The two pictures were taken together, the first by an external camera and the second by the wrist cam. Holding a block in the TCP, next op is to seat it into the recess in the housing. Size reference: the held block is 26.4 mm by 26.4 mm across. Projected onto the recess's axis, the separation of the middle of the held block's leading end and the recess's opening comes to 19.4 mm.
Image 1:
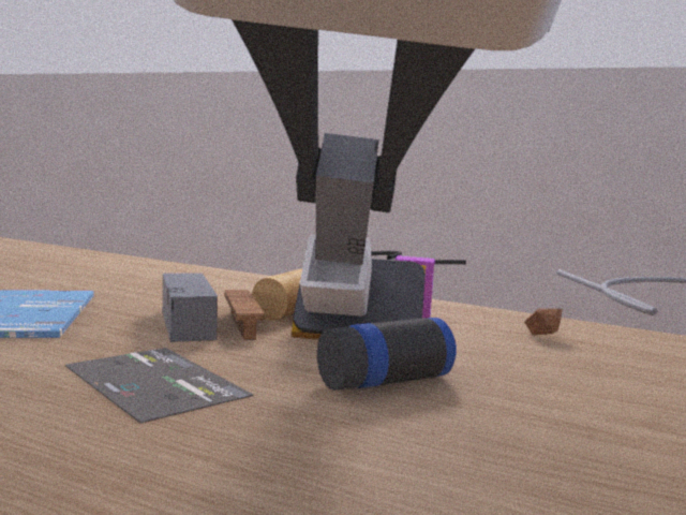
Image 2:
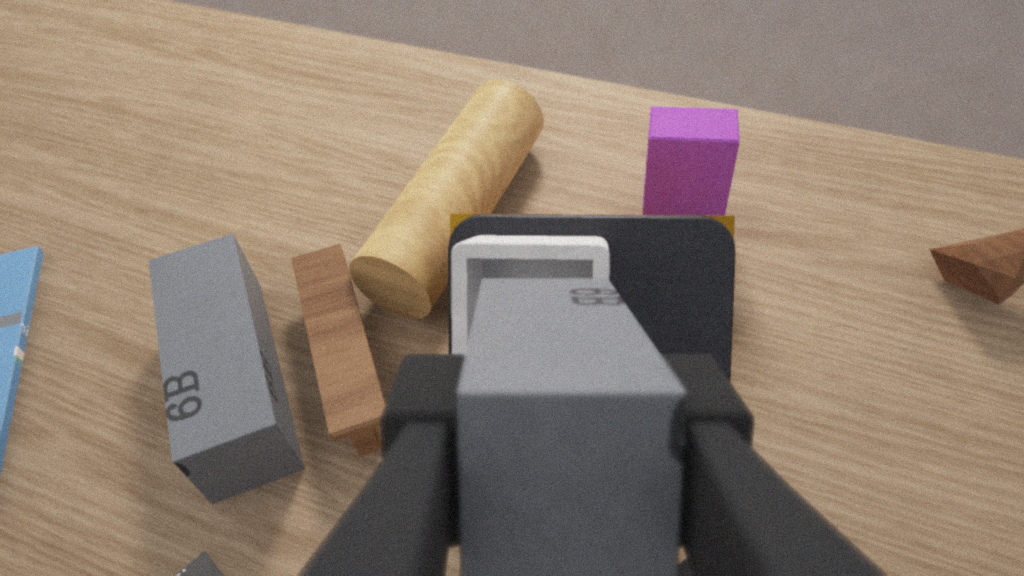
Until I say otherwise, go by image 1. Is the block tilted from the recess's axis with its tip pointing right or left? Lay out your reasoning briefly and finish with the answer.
Tip at [342, 242]
50 mm back along its center line: [346, 188]
If it were straight, that would be at [336, 182]
The difference has a component of 9.2 px right
At about 2.01 px/mm, that's 9.2 / 2.01 = 4.6 mm
Its tail end leans asin(4.6 / 50) = 5° that way, so its tip points left
Answer: Left
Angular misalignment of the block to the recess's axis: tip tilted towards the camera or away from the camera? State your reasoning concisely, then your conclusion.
Tip at [342, 242]
50 mm back along its center line: [346, 188]
If it were straight, that would be at [336, 182]
The difference has a component of 6.7 px towards the camera
At about 1.49 px/mm, that's 6.7 / 1.49 = 4.5 mm
Its tail end leans asin(4.5 / 50) = 5° that way, so its tip points away from the camera
Answer: Away
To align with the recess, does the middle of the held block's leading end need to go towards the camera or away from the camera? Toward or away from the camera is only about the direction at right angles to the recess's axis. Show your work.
Tip at [342, 242], recess at [335, 261]
Gap along the axis ≈ 19.4 mm
Pushed straight in, it lands at [344, 262]
Its miss has a component of 2.1 px towards the camera
Scale that way ≈ 1.39 px/mm
Offset = 2.1 / 1.39 = 1.5 mm
Answer: Away
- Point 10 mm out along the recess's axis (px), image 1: [334, 251]
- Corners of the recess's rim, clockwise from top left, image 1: [314, 239], [364, 242], [358, 284], [306, 280]
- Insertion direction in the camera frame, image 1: [0.06, 0.59, 0.81]
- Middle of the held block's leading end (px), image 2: [544, 339]
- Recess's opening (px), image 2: [529, 321]
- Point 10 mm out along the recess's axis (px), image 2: [525, 328]
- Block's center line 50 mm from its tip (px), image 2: [558, 424]
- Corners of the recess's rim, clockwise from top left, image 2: [466, 258], [593, 259], [591, 384], [467, 381]
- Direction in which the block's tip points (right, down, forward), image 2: [0.00, -0.19, 0.98]
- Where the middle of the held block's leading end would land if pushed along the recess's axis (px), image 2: [549, 323]
